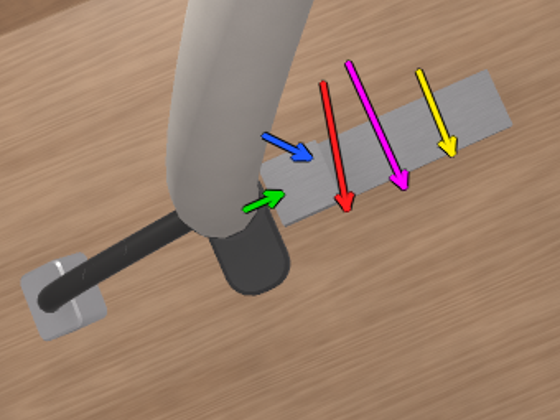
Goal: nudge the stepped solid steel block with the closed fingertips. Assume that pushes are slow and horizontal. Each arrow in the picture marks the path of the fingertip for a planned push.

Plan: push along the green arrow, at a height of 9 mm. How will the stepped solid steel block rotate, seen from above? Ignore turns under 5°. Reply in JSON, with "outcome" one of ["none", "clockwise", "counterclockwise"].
{"outcome": "none"}

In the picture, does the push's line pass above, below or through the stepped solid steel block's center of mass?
Through it

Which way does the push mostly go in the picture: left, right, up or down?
right

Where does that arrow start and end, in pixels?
From (245, 209) to (280, 193)
